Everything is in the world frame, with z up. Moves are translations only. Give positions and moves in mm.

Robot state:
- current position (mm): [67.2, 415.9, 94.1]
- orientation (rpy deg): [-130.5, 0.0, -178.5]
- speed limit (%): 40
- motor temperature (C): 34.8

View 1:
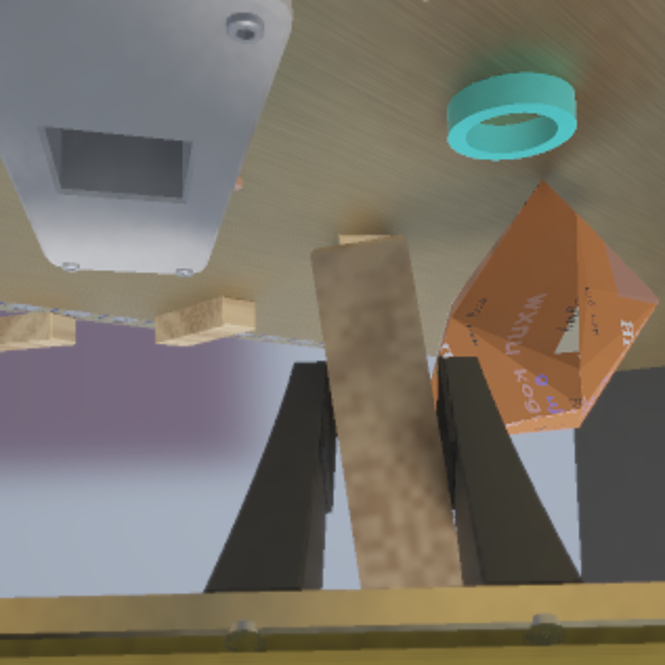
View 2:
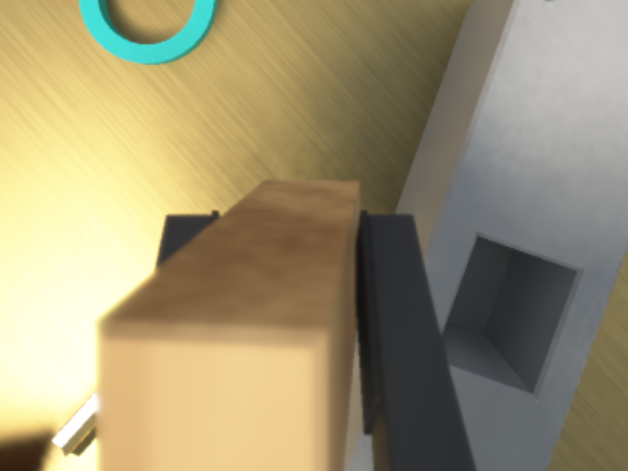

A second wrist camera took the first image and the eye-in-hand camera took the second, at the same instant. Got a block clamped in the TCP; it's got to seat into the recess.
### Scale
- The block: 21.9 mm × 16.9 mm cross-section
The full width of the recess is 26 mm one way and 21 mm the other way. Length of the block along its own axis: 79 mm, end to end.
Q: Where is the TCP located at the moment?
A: [67.2, 415.9, 94.1]
